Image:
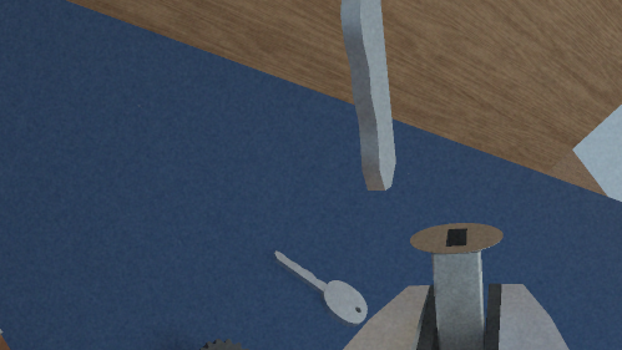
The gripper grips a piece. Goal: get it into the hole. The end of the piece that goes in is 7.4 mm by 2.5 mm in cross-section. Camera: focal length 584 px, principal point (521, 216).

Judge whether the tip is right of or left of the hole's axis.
Left
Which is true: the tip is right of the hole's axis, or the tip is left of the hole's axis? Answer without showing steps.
Left
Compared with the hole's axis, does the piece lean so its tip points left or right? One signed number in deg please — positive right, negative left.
0.1
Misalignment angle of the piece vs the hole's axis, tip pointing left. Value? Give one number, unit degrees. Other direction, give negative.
-0.1
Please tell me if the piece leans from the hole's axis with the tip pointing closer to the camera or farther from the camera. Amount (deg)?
0.8 degrees farther
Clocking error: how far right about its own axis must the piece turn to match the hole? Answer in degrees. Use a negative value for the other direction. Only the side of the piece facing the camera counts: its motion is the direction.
13.2
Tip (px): (379, 188)
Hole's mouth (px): (456, 237)
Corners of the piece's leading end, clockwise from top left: (367, 190), (374, 186), (391, 186), (385, 190)
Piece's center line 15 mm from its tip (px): (368, 77)
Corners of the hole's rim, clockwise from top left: (448, 229), (467, 228), (466, 245), (445, 246)
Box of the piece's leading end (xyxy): [367, 186, 391, 190]
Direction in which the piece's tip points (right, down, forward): [0.03, 0.95, 0.31]
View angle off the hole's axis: 71.3 degrees
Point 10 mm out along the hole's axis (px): (452, 169)
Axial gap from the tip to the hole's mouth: 7.9 mm
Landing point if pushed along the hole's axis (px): (385, 242)
